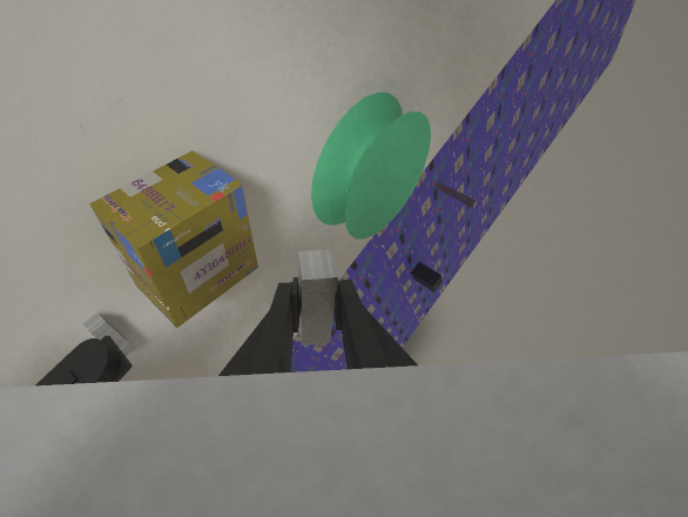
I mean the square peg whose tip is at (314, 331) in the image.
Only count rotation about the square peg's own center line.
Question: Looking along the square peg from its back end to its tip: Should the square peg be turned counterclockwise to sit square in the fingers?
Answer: no
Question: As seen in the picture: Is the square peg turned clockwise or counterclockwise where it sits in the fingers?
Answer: counterclockwise
